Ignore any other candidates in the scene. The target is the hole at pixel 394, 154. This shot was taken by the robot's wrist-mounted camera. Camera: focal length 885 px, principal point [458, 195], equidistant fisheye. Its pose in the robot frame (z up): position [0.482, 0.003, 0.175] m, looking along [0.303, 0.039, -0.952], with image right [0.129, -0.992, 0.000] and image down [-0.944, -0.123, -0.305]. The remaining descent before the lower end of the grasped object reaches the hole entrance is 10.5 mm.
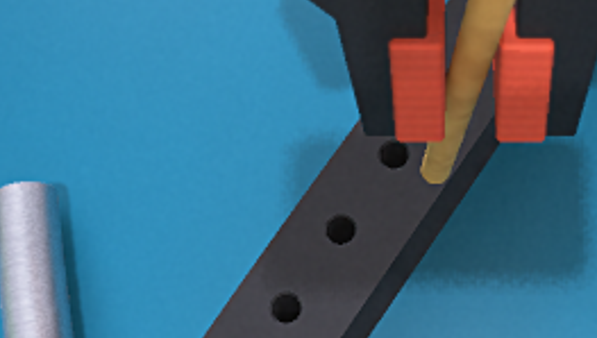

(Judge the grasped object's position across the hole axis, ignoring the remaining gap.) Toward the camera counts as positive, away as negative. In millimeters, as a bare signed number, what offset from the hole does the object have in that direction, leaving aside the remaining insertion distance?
8.0

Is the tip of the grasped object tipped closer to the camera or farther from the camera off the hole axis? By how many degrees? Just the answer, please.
farther, 1°

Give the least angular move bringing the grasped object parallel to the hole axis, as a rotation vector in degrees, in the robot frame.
[-7, -1, 0]

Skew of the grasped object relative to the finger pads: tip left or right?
left

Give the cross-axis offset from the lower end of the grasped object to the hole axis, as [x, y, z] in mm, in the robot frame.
[5.9, 8.6, 0.0]

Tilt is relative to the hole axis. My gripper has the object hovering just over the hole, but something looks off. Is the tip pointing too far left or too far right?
Too far left.

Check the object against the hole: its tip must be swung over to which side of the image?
Right

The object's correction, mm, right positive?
-6.7 mm

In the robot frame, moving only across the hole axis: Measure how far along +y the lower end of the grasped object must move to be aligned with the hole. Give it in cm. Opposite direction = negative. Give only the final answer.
0.86

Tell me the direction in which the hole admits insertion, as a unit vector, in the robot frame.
[0.00, 0.00, -1.00]

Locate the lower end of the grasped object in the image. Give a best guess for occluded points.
[435, 171]

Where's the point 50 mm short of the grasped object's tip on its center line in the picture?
[480, 32]

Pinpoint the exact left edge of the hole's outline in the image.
[380, 156]

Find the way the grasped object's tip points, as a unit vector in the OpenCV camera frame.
[-0.13, 0.30, 0.95]

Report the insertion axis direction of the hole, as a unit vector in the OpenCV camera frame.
[0.00, 0.31, 0.95]

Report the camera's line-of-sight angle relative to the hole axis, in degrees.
21°

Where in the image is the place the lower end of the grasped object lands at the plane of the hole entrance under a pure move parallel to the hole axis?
[436, 190]
